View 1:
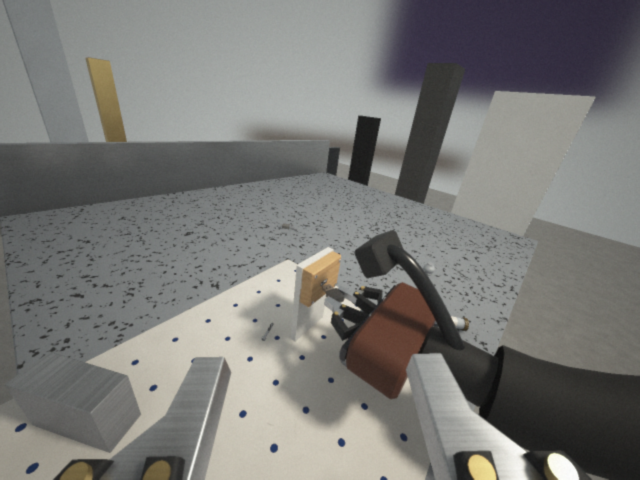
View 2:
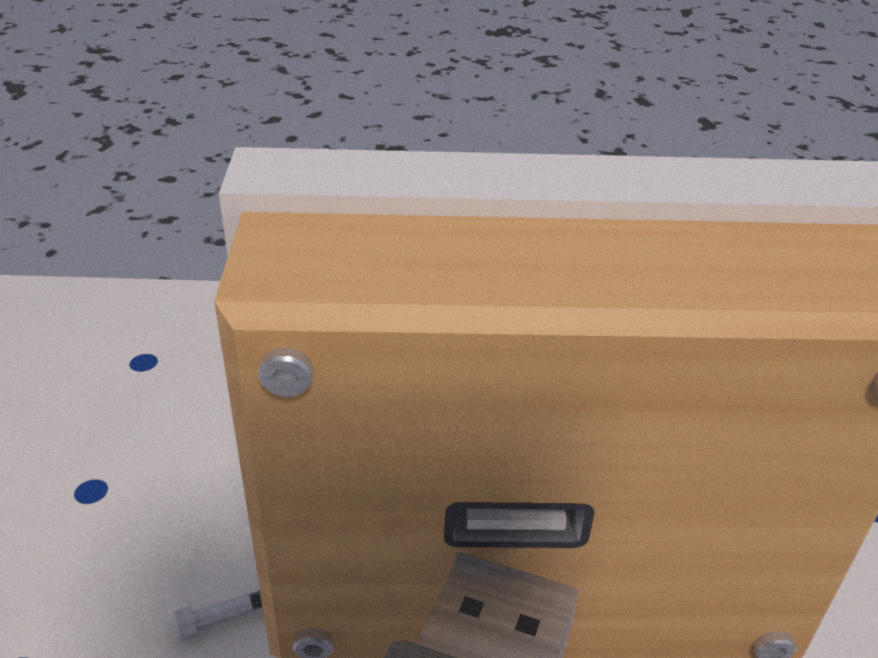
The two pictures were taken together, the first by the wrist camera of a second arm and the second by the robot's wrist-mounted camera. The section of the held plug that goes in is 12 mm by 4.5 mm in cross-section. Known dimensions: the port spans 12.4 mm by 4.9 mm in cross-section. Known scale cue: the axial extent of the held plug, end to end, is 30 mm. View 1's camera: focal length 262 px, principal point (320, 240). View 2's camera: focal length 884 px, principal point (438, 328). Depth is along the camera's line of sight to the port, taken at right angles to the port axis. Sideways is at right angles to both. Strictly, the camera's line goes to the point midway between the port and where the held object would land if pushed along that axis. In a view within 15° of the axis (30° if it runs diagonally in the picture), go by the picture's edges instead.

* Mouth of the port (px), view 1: (324, 282)
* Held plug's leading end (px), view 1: (325, 286)
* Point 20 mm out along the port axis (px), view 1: (337, 289)
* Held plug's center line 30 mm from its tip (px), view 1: (339, 300)
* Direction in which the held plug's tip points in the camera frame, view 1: [-0.52, -0.43, 0.74]
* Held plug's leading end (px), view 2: (516, 582)
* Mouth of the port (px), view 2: (518, 525)
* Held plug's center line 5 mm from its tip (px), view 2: (500, 624)
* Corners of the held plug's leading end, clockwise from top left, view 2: (457, 549), (579, 586), (574, 616), (457, 579)
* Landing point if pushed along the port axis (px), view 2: (513, 554)
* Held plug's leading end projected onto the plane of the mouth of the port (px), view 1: (323, 285)
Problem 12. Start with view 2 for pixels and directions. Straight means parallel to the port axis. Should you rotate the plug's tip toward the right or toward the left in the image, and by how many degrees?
Toward the left, 21°
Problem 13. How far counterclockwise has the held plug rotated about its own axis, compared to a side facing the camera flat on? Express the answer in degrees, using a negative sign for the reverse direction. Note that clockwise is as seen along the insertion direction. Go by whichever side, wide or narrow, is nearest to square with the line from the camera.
10
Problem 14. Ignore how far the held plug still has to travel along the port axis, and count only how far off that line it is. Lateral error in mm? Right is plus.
-1 mm
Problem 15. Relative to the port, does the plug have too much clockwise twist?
No.
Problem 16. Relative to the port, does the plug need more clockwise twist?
Yes.
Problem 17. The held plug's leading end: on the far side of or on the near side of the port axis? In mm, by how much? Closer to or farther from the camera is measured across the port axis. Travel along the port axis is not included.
Far side, 4 mm
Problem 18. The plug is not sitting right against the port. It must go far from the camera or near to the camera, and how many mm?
Near to the camera, by 4 mm.
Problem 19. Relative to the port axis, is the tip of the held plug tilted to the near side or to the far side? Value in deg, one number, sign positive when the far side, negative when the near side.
5
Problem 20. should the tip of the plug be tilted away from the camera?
no
